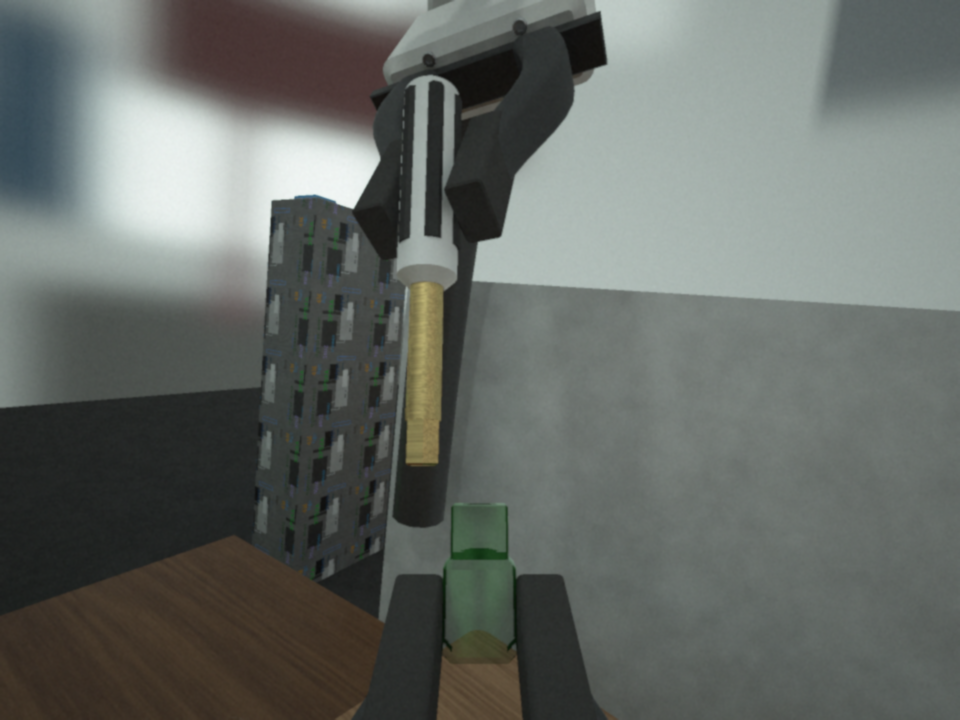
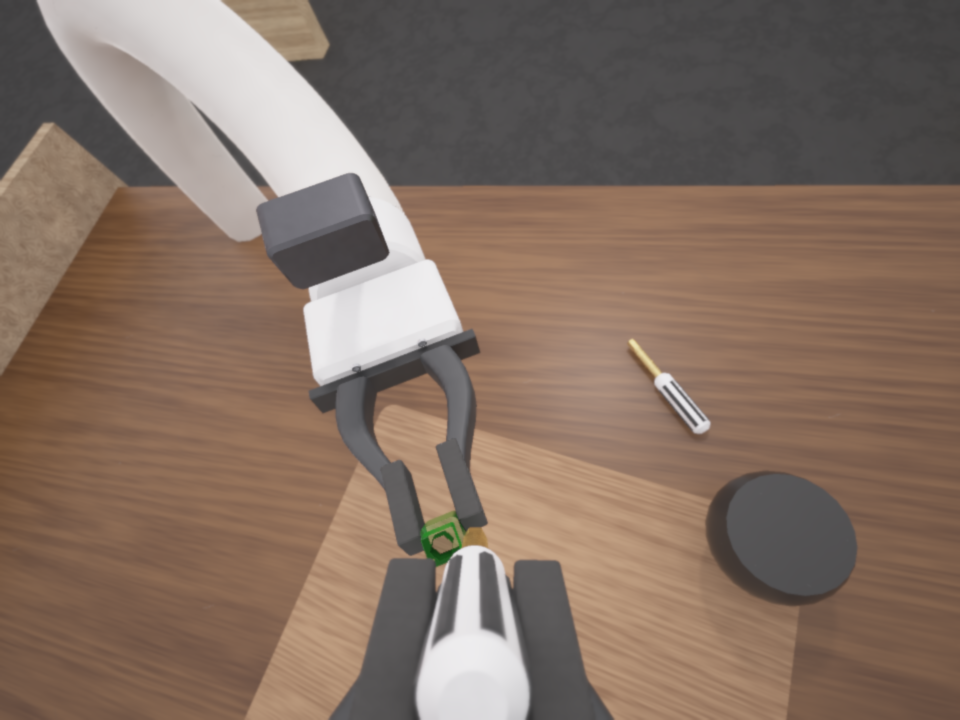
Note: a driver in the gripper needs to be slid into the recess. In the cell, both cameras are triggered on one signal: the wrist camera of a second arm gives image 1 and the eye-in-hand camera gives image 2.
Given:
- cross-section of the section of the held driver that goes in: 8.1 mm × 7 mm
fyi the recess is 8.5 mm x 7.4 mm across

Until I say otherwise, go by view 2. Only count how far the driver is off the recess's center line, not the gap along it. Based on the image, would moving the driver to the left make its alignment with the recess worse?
No

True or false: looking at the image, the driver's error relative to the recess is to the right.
True

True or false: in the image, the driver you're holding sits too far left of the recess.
False

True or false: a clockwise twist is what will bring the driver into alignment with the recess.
False

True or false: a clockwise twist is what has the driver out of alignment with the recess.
True

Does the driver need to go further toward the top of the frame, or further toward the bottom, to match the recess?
Further toward the bottom
